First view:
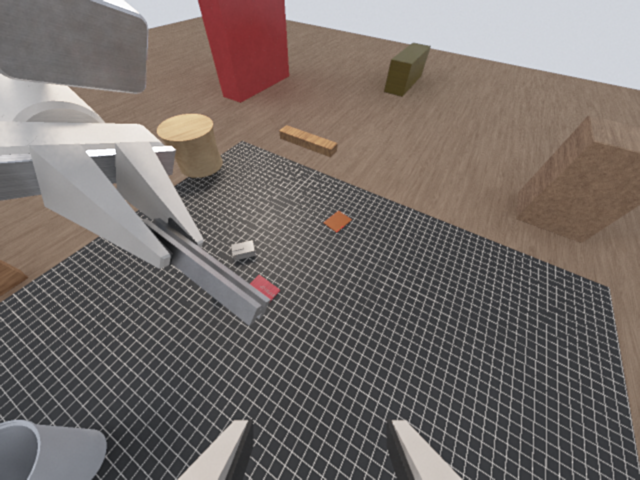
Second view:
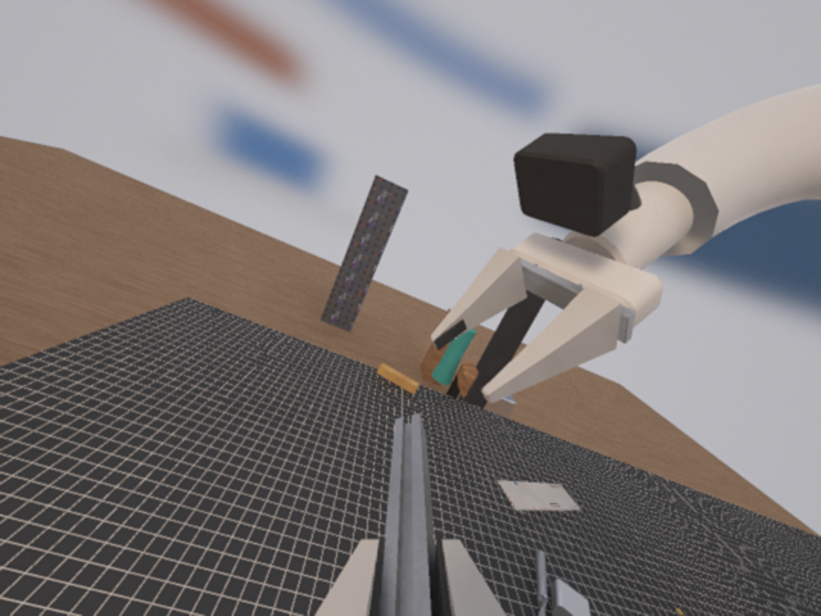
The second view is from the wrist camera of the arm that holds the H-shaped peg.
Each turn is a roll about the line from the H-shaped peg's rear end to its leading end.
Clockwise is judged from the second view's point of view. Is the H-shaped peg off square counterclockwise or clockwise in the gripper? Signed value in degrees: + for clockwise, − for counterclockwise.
-15
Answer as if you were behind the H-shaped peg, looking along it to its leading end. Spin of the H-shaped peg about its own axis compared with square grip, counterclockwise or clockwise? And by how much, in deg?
15° counterclockwise
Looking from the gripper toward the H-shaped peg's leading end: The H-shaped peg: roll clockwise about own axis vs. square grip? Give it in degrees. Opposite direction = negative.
-15
